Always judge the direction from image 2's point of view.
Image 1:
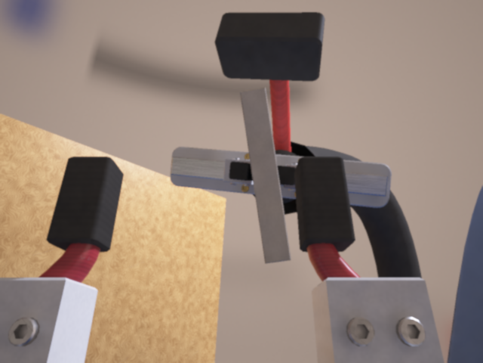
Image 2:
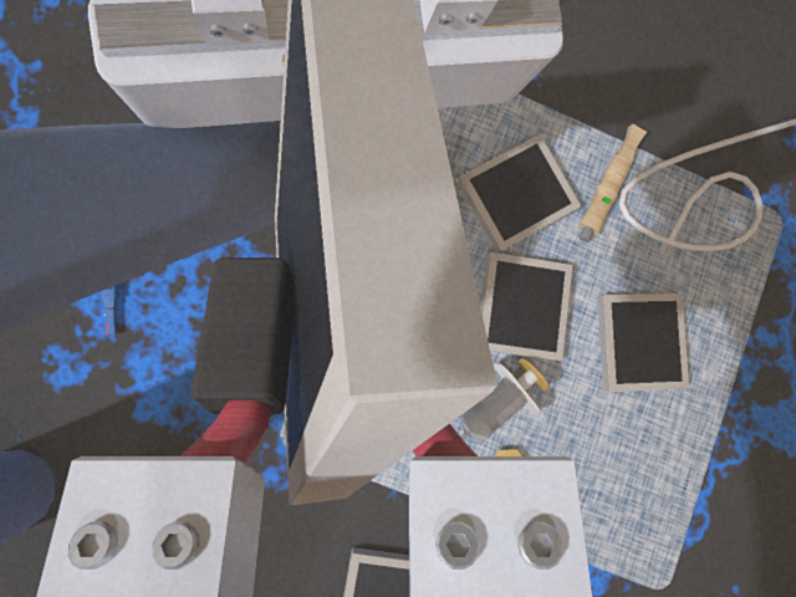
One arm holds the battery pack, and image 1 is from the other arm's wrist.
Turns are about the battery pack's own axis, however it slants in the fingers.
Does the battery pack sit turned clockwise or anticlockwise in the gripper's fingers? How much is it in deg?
clockwise, 14°
